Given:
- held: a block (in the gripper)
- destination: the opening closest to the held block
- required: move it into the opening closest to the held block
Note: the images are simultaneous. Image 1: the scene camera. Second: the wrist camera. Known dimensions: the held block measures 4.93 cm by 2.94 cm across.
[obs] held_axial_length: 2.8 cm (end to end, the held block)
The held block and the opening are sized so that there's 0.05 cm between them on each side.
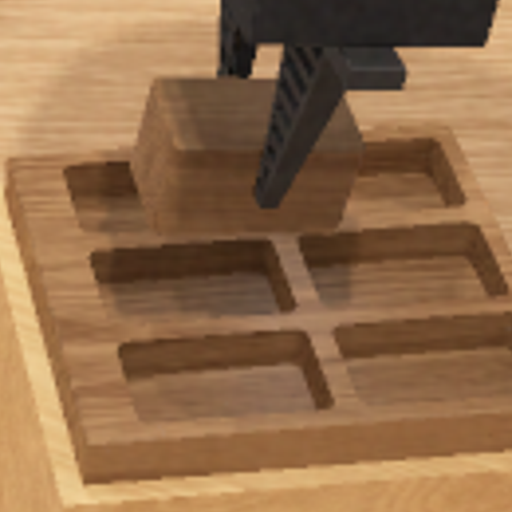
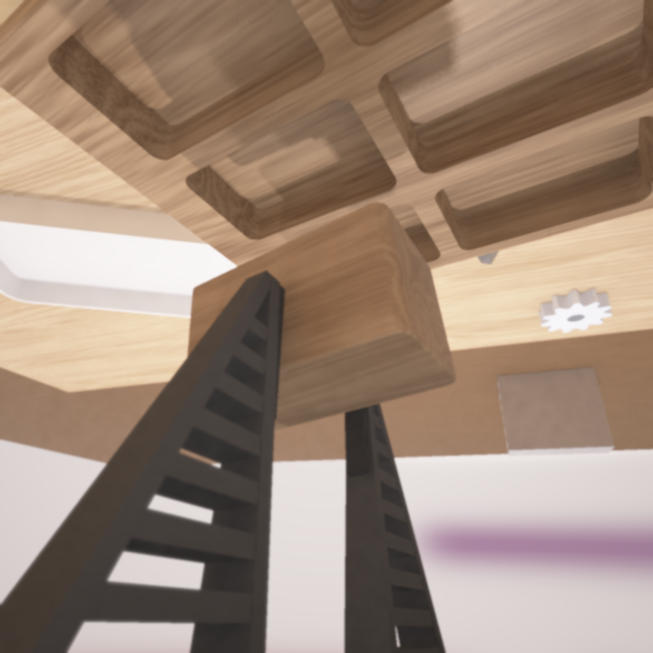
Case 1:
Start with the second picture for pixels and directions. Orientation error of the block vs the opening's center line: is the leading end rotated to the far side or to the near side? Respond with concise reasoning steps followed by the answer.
If it were straight, the block would be seen about 57° from end-on
It's seen about 55° from end-on
Its back end leans 57 - 55 = 2° to the near side, so its leading end points to the far side
So: Far side
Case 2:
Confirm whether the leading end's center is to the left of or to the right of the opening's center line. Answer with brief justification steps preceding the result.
Leading end at [311, 280], opening at [289, 183]
Gap along the axis ≈ 30.8 mm
Pushed straight in, it lands at [317, 181]
Its miss has a component of 27.2 px right
Scale that way ≈ 3.79 px/mm
Offset = 27.2 / 3.79 = 7.2 mm
So: Right
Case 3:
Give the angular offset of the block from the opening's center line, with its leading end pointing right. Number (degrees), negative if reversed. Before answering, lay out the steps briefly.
Leading end at [311, 280]
20 mm back along its center line: [317, 358]
If it were straight, that would be at [307, 360]
The difference has a component of 10.0 px right
At about 4.75 px/mm, that's 10.0 / 4.75 = 2.1 mm
Its back end leans asin(2.1 / 20) = 6° that way, so its leading end points left
So: -6
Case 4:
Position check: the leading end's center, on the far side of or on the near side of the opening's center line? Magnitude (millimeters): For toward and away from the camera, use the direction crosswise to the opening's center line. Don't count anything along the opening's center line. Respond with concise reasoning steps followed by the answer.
The second picture: leading end at [311, 280], opening at [289, 183]
The first picture: leading end at [232, 197], opening at [191, 280]
Let g be the gap along the axis, d the offset away from the second picture's camera, and s the offset to the right in the second picture
s ≈ 7.2 mm
In the second picture it looks 20.8 mm out along the axis: 0.71 g + 0.7 d - 0.03 s = 20.8
In the first picture it looks 22.6 mm out along the axis: 0.75 g - 0.62 d - 0.21 s = 22.6
Solving: g = 31.0 mm, d = -1.4 mm
So: 1.4 mm to the near side
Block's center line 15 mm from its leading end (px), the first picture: [246, 152]
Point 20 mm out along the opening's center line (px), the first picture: [199, 223]
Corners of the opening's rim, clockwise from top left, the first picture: [86, 251], [270, 236], [299, 311], [109, 326]
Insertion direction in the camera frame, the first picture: [0.04, 0.73, 0.69]
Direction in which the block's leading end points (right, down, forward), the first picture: [-0.08, 0.72, 0.69]
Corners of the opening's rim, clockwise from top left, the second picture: [179, 179], [345, 93], [400, 186], [252, 242]
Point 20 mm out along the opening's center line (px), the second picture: [284, 243]
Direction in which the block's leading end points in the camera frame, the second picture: [-0.08, -0.87, 0.49]
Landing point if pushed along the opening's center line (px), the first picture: [218, 286]
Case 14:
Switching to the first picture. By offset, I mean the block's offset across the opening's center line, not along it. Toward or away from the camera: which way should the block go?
Away from the camera
